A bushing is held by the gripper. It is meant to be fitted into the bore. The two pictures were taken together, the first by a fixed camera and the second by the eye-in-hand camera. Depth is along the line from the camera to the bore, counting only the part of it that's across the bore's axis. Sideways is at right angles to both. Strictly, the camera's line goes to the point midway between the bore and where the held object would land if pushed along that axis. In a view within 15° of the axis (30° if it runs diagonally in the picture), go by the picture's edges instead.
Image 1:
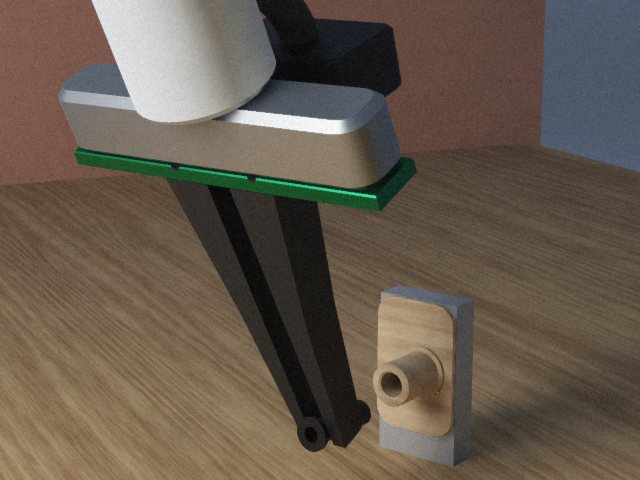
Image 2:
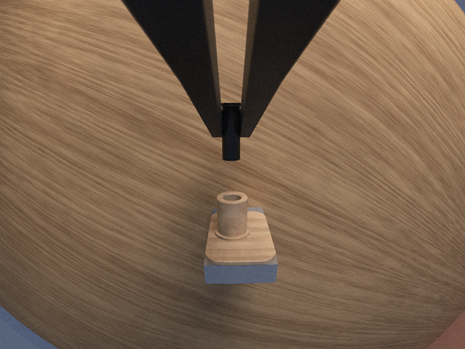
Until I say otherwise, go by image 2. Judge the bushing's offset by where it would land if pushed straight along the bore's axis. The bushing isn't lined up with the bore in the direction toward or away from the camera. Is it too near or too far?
Too far
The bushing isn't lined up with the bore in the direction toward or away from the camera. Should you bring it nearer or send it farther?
Nearer
